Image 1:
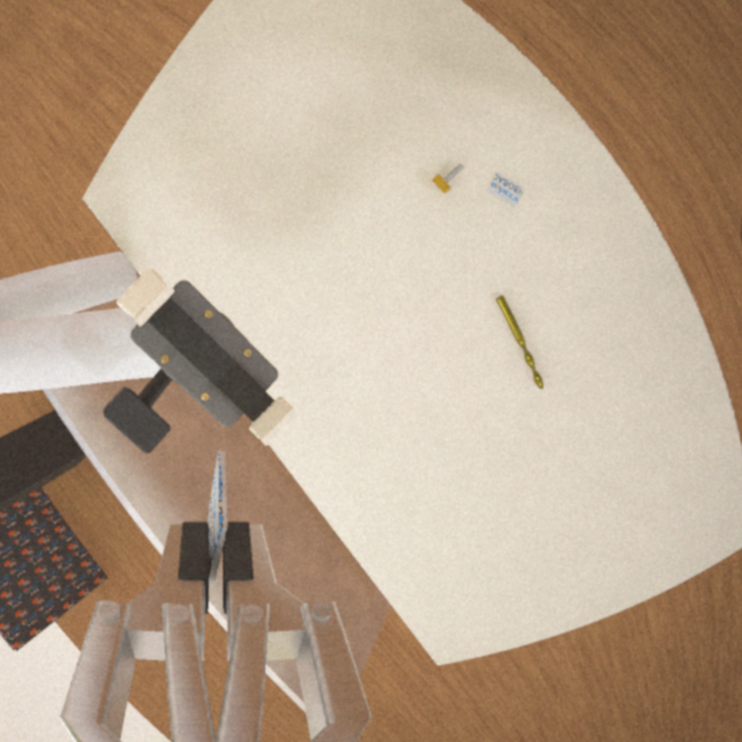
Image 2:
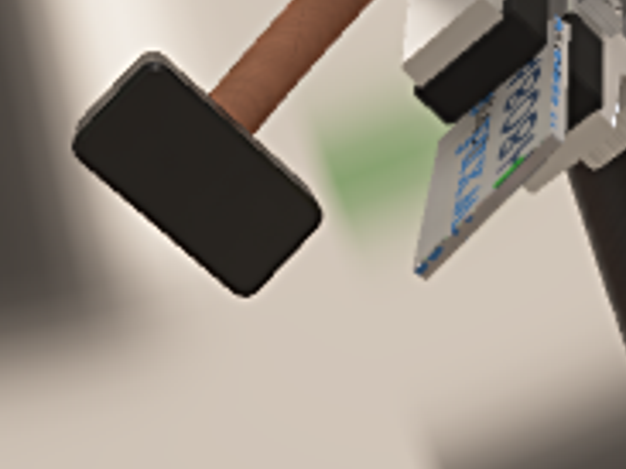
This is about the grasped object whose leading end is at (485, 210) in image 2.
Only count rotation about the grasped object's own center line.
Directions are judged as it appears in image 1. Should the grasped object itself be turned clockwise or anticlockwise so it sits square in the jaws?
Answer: anticlockwise
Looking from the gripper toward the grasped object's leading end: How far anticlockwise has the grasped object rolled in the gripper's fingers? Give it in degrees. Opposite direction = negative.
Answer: -7
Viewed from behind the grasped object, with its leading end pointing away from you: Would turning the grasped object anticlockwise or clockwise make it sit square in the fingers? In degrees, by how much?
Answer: anticlockwise, 7 deg
